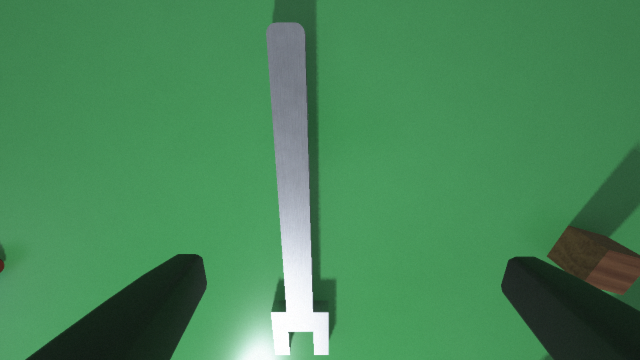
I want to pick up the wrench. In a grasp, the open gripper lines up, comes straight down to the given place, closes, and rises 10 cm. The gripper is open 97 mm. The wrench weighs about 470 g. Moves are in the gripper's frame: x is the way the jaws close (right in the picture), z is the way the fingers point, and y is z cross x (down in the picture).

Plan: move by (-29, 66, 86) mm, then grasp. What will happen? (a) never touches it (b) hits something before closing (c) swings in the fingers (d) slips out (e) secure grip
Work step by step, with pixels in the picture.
Open fingertips: (227, 265) and (364, 266)
Their height above the table: 8 mm
Way in: clear.
The fingers overlap it by 4 mm from their tips.
Width at the pads: 19 mm
Once gripped, the pads press on it head-on.
Weight: about 470 g
Center of mass: (296, 237), 23 mm horizontally from the middle of where it's gripped
The pads can hold that.
Answer: e
